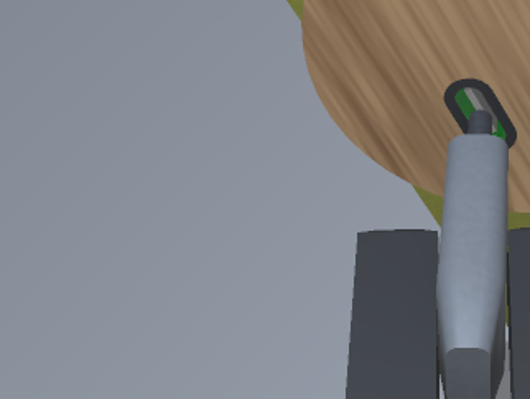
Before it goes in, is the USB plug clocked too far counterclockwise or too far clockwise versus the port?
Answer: clockwise

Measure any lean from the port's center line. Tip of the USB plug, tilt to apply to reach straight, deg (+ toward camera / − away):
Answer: 3.2°

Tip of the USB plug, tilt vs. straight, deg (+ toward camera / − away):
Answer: -3.2°

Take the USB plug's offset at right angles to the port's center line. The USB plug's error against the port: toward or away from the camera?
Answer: Away
